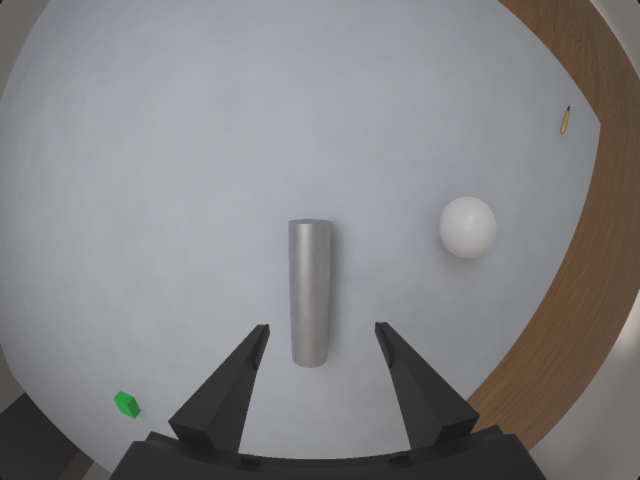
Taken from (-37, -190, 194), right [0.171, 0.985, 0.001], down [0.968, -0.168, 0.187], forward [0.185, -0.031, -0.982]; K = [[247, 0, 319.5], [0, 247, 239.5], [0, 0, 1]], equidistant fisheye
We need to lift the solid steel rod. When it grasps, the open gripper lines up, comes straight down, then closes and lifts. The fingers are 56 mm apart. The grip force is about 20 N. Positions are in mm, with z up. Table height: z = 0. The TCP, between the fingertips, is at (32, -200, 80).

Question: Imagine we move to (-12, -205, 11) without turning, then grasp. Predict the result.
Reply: It swings in the fingers, since they grip too far from its center of mass.

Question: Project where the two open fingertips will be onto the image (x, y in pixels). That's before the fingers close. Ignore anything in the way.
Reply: (268, 230) and (342, 229)

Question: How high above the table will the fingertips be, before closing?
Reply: 11 mm
